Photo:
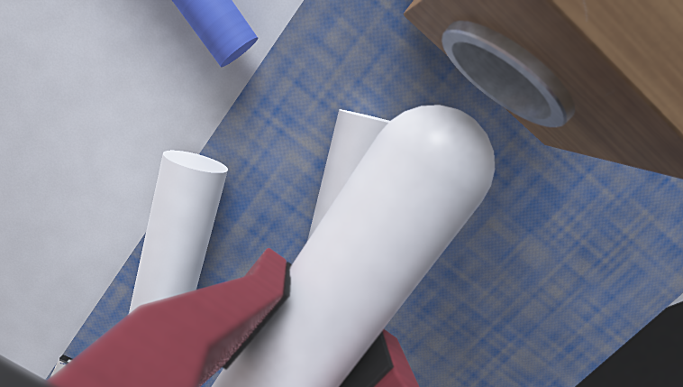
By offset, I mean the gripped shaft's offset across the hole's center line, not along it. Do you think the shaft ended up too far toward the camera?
Yes
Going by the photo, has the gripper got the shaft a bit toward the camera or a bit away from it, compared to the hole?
A bit toward the camera, 8.8 mm.
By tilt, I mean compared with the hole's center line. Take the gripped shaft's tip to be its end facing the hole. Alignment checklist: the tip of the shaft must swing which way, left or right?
right
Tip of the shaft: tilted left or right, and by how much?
Left by 6°
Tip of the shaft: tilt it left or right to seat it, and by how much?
Right by 6°
